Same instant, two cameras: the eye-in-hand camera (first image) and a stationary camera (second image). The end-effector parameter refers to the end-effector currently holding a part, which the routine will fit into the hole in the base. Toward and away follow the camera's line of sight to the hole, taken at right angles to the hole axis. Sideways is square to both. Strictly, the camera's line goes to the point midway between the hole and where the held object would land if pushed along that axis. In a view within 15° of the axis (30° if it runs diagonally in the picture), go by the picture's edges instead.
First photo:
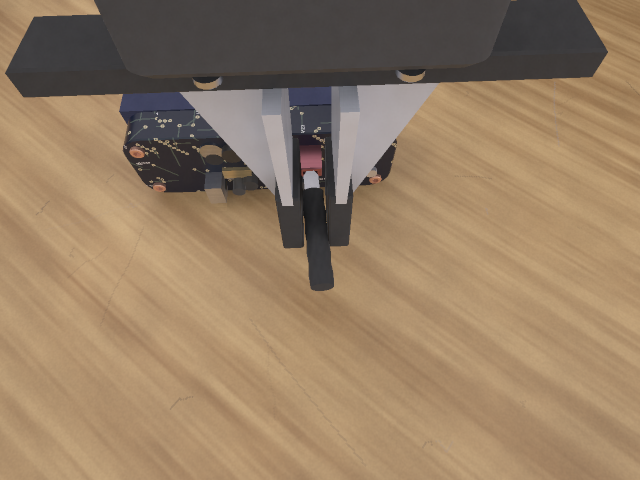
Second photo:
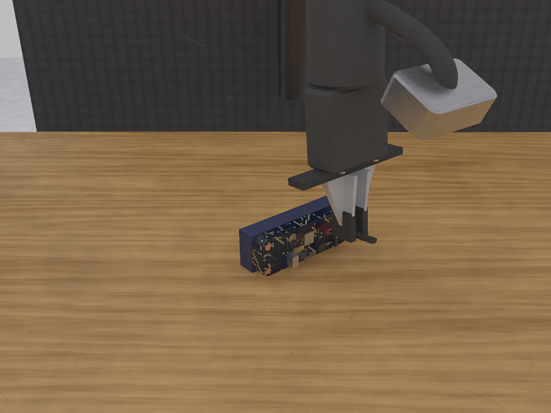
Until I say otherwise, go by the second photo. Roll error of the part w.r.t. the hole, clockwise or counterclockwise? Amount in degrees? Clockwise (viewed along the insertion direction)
0 degrees

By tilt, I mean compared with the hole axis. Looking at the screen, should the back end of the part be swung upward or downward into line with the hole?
downward

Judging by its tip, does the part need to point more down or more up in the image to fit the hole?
up

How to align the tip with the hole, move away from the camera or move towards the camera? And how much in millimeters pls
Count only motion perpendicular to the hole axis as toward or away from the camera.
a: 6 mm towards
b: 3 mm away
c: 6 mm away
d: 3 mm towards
b

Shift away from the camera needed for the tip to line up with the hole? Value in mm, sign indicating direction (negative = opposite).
3

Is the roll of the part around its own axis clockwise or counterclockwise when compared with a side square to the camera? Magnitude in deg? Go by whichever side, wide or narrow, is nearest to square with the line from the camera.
Hard to tell from this view: somewhere between 5 degrees counterclockwise and 70 degrees counterclockwise. A closer look or another angle would help.
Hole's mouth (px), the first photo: (310, 172)
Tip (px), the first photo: (310, 171)
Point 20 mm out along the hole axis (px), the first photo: (312, 226)
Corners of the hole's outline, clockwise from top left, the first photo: (302, 171), (317, 171), (317, 174), (303, 174)
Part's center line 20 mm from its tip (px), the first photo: (315, 223)
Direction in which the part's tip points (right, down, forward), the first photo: [-0.09, -0.85, 0.53]
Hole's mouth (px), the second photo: (331, 231)
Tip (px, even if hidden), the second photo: (333, 227)
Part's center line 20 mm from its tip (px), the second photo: (353, 233)
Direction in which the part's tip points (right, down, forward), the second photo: [-0.67, -0.22, 0.71]
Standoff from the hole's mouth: 3 mm
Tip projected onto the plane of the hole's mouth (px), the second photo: (331, 226)
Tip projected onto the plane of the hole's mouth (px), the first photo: (310, 164)

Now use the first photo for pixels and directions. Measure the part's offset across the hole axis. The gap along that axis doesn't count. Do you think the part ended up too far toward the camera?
Yes

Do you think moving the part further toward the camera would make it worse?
Yes
